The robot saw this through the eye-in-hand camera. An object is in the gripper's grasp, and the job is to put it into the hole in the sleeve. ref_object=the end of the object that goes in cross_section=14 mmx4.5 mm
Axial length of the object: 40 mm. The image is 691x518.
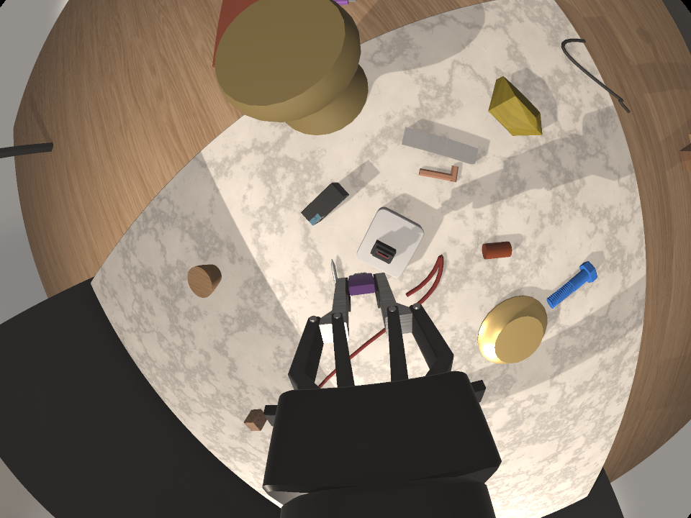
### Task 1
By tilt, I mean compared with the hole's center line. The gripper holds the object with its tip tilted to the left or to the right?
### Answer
The tip is tilted to the left.

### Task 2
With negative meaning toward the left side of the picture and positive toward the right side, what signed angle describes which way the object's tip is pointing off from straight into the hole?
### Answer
-8°

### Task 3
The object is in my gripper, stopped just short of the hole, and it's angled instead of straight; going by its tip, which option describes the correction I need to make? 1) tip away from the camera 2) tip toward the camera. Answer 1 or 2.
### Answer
2

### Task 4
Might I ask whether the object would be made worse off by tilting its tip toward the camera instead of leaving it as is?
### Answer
No

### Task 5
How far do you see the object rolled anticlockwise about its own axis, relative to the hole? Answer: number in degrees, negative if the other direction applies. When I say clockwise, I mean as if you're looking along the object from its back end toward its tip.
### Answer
33

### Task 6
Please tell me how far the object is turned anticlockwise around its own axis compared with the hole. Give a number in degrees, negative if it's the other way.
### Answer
33

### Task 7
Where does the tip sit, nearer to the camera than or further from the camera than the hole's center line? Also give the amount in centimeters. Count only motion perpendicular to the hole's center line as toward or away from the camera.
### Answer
1.59 cm further

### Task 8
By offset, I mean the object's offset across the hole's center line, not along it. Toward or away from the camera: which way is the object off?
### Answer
Away from the camera

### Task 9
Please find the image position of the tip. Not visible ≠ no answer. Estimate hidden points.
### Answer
[360, 275]

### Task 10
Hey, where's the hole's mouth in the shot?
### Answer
[382, 256]

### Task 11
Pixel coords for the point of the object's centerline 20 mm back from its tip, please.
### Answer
[361, 282]

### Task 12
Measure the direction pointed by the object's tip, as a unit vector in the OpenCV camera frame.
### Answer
[0.03, -0.22, 0.98]

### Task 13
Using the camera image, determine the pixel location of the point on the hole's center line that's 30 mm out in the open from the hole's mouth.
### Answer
[381, 266]

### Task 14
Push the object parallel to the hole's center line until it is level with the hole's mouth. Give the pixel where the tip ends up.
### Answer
[363, 267]

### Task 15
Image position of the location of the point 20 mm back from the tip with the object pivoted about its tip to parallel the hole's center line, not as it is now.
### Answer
[357, 283]

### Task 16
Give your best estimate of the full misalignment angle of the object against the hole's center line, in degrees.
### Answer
10

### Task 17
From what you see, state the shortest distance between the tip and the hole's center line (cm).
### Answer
2.16
